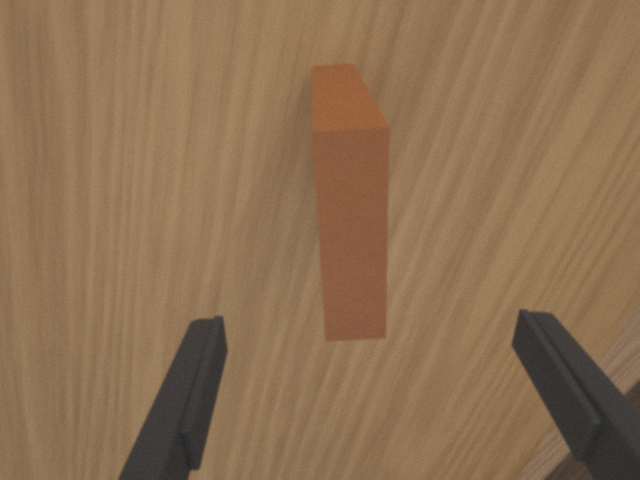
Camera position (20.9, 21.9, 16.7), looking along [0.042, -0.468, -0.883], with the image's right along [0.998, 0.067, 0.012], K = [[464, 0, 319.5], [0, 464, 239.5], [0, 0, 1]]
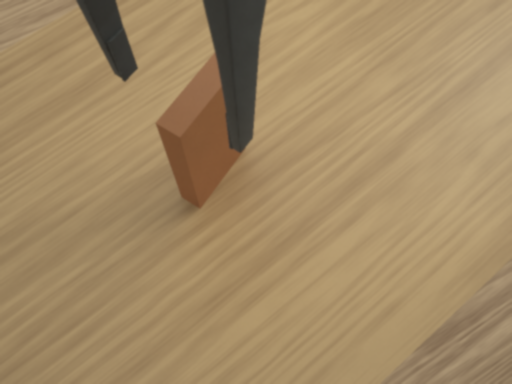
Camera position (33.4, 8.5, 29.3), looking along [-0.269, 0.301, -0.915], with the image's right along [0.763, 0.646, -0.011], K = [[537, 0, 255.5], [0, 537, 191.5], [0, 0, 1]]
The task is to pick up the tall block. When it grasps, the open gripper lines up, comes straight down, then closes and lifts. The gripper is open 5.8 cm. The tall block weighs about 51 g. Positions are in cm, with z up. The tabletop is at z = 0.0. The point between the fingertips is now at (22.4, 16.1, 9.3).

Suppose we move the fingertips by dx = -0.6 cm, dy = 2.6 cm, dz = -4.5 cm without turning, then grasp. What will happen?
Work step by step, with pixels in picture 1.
Open fingertips: (228, 140) and (452, 135)
Their height above the table: 4.8 cm
Way in: clear.
The fingers overlap it by 3.6 cm from their tips.
Width at the pads: 1.3 cm
Once gripped, the pads press on it head-on.
Weight: about 51 g
Center of mass: (342, 175), 1.2 cm horizontally from the middle of where it's gripped
The pads can hold that.
Answer: It's held firmly, and lifts cleanly.
